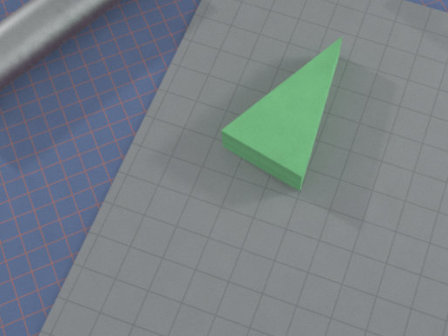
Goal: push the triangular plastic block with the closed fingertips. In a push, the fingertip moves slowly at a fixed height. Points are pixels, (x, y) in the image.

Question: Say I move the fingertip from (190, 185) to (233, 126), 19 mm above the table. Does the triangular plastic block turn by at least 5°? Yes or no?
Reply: Yes
